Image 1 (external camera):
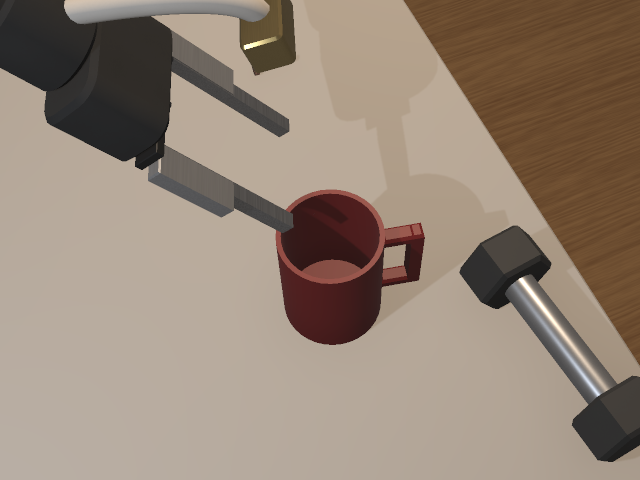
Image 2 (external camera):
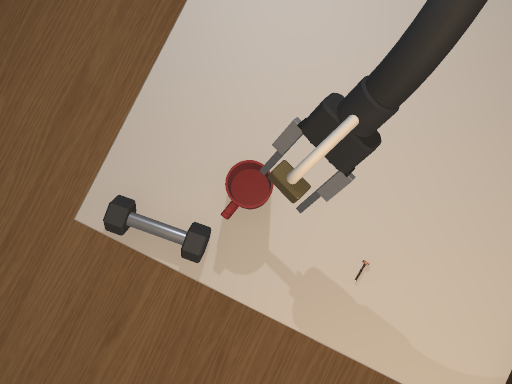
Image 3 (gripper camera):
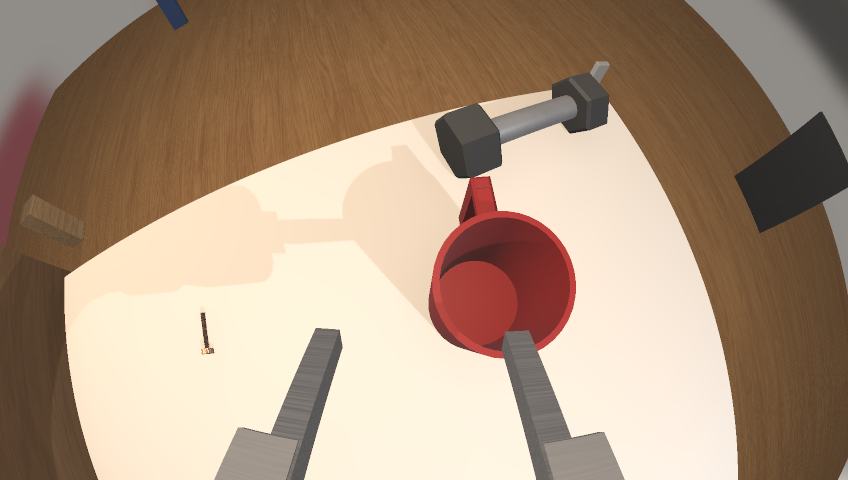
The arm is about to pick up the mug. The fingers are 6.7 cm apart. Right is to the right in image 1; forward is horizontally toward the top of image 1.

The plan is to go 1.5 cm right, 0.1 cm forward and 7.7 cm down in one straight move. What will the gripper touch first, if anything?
The mug
